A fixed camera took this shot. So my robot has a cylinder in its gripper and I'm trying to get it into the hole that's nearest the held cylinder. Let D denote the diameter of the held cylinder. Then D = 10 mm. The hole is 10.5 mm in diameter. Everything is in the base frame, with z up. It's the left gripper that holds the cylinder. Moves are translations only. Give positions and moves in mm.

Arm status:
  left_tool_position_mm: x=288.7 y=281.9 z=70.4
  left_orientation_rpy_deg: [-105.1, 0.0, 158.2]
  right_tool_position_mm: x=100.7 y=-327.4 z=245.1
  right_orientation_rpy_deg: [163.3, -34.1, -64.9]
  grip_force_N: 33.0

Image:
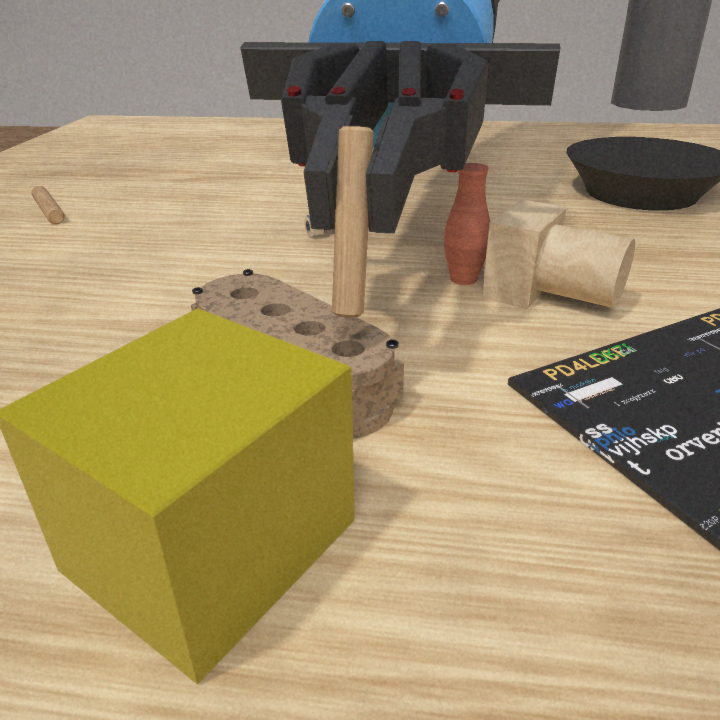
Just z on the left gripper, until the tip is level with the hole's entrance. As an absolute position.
x=288.7 y=281.9 z=58.6
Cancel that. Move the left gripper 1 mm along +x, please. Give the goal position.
x=289.7 y=281.9 z=70.4
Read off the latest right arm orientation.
[163.3, -34.1, -64.9]
